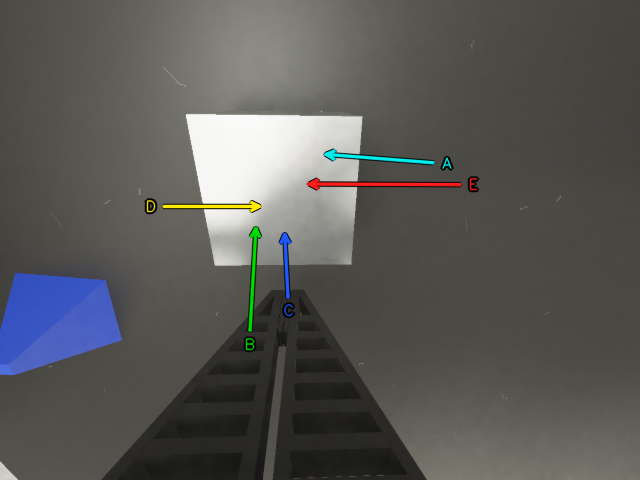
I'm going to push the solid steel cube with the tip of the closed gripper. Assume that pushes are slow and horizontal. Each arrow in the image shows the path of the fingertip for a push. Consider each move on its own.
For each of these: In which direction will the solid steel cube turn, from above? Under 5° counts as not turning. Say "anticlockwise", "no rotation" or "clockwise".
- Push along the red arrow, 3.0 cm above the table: no rotation
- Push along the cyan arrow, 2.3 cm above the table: anticlockwise
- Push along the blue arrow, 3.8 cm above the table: no rotation
